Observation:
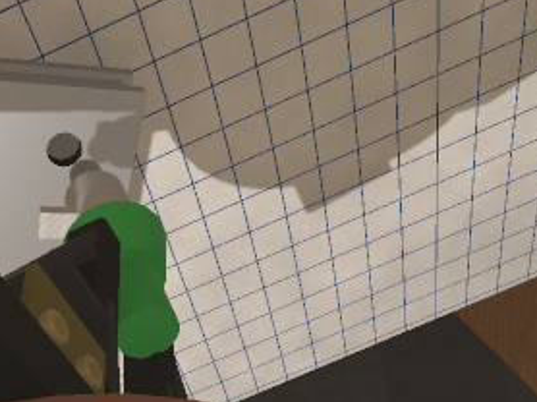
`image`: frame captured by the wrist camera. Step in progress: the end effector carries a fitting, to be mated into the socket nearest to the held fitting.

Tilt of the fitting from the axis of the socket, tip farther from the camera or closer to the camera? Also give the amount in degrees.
0°
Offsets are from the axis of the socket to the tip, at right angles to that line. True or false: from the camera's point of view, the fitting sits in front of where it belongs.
False
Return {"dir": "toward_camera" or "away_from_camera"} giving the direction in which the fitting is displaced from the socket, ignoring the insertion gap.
{"dir": "away_from_camera"}
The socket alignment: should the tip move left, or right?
Left
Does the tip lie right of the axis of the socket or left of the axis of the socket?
Right
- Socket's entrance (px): (64,149)
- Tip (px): (84,171)
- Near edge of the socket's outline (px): (58,133)
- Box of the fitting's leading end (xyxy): [72, 159, 96, 182]
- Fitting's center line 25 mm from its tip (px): (102,216)
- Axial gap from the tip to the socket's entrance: 11.4 mm
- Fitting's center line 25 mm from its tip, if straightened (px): (102,216)
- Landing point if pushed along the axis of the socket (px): (77,153)
